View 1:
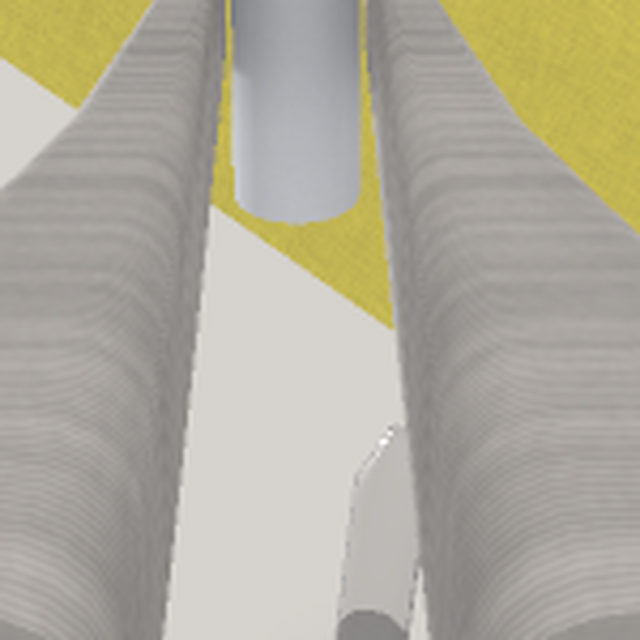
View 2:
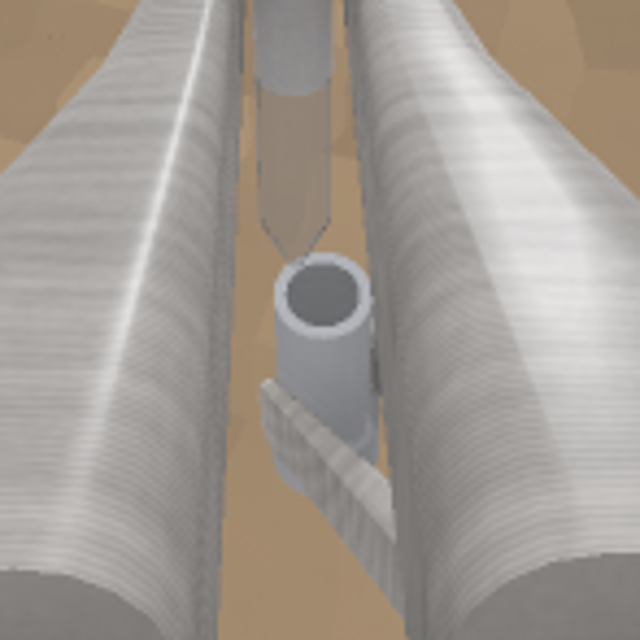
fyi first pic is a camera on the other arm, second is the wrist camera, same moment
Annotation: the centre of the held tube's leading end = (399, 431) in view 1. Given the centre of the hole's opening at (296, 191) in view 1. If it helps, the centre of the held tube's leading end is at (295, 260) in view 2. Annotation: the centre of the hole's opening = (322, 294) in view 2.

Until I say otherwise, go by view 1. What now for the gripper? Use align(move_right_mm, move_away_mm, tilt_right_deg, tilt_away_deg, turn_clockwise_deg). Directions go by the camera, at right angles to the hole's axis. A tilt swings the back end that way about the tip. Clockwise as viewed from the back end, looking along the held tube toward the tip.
align(-11.2, 6.0, 5, -4, 0)
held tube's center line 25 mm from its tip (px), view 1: (375, 610)
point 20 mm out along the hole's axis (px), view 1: (297, 355)
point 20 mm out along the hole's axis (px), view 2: (321, 200)
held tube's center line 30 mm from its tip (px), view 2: (293, 65)
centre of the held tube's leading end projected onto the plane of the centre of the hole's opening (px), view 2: (299, 377)
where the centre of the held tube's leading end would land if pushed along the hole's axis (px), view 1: (403, 221)
